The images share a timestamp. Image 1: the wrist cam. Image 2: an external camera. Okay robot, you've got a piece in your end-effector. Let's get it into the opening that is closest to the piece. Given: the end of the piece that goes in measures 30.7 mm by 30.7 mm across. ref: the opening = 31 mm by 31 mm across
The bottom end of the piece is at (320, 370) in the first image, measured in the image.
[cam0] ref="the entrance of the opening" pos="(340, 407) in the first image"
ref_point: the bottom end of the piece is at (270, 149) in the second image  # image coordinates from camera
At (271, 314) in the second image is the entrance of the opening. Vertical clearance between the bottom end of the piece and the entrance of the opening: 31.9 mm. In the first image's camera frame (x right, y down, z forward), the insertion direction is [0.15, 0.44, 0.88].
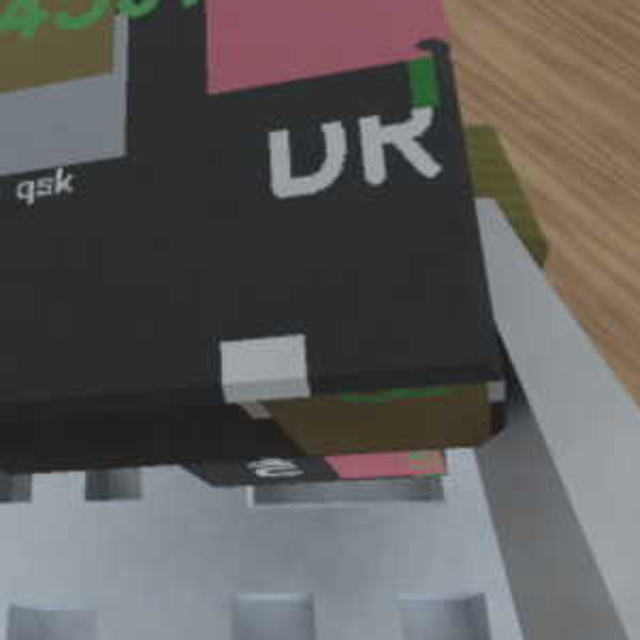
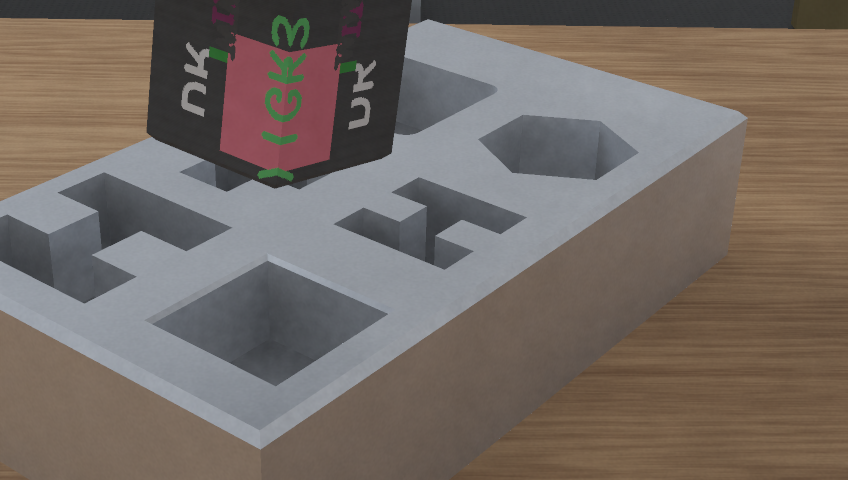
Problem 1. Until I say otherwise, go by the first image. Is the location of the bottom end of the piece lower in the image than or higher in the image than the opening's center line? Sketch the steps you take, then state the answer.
Bottom at (320, 370), opening at (340, 407)
Gap along the axis ≈ 31.9 mm
Pushed straight in, it lands at (321, 422)
Its miss has a component of 14.4 px toward the bottom of the picture
Scale that way ≈ 5.89 px/mm
Offset = 14.4 / 5.89 = 2.4 mm
Answer: lower
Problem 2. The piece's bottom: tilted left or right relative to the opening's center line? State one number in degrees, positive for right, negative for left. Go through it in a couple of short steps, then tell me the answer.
Bottom at (320, 370)
50 mm back along its center line: (230, 226)
If it were straight, that would be at (318, 221)
The difference has a component of 89.1 px left
At about 10.76 px/mm, that's 89.1 / 10.76 = 8.3 mm
Its top leans asin(8.3 / 50) = 10° that way, so its bottom points right
Answer: 10
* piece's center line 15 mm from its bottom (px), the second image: (278, 67)
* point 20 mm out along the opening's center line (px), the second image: (268, 219)
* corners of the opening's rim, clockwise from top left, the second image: (151, 319), (267, 256), (388, 309), (275, 382)
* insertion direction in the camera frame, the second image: [-0.03, 0.87, 0.48]
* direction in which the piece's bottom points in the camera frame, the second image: [-0.13, 0.92, 0.36]
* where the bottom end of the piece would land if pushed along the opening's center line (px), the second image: (274, 303)
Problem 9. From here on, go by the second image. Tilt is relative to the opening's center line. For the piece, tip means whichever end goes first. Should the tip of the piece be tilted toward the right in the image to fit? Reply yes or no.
yes
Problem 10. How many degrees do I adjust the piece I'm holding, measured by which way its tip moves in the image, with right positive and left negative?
7°
